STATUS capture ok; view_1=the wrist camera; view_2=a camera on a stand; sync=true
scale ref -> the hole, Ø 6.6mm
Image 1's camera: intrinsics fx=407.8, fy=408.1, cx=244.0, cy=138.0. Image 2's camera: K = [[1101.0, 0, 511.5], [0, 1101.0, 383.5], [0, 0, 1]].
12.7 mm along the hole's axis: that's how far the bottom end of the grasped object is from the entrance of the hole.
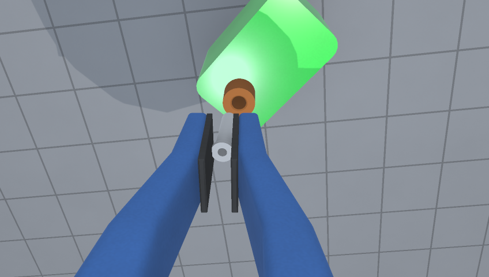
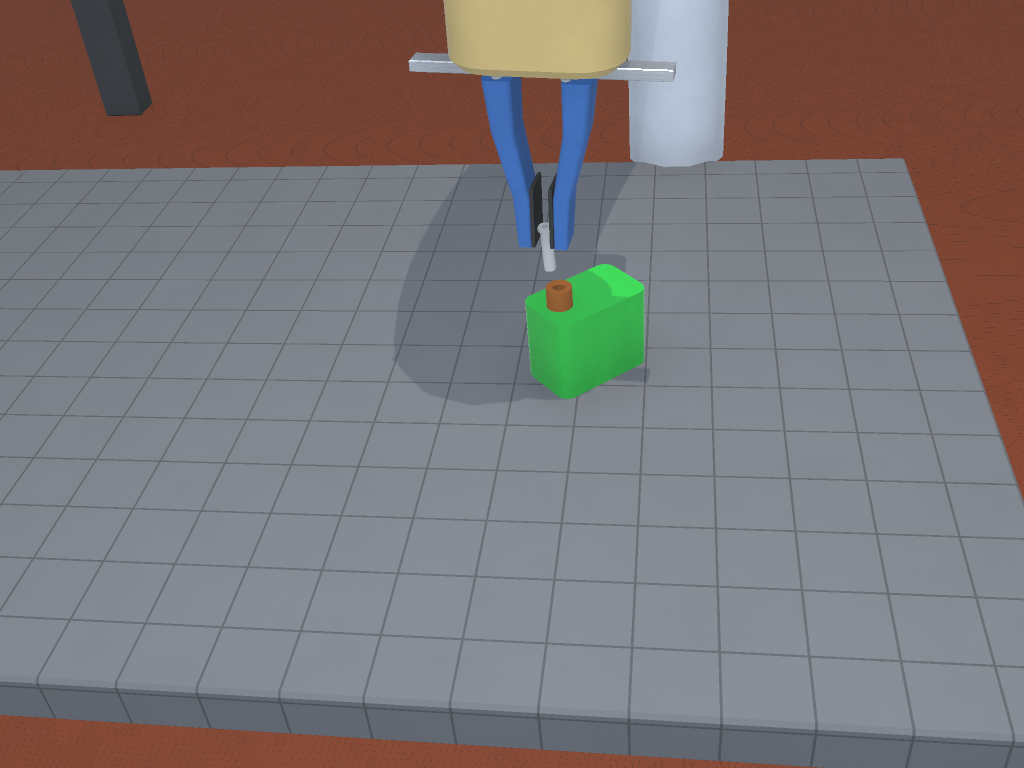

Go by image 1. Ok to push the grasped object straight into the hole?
Not yet. Tilt the grasped object's rear end 2° to the right, pivoting on its leading end. Shift the grasped object 3.5 mm to the right and 2.3 mm nearer to the camera. Then guide it straight in.
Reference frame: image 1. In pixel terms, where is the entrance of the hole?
(238, 103)
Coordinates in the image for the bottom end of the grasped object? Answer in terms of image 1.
(229, 119)
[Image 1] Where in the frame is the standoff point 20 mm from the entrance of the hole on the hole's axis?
(237, 122)
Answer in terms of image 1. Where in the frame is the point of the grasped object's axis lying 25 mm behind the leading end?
(222, 149)
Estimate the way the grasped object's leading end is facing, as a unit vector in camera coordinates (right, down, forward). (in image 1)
[0.06, -0.50, 0.86]
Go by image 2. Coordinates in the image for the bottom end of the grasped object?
(550, 268)
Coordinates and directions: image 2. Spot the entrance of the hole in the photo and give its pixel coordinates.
(558, 286)
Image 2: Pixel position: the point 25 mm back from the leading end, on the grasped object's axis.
(545, 229)
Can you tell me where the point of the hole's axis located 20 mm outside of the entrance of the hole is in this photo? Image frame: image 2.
(556, 255)
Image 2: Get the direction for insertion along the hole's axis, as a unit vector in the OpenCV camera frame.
[0.08, 0.80, 0.60]
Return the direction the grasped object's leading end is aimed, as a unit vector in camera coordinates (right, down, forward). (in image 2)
[0.12, 0.78, 0.61]
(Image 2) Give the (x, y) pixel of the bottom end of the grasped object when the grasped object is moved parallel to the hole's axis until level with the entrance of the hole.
(551, 288)
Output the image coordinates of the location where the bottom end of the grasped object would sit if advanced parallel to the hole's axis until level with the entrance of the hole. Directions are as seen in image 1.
(230, 107)
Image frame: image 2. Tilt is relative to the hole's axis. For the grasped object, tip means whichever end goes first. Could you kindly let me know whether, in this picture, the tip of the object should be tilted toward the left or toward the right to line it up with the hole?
The tip should be tilted toward the left.
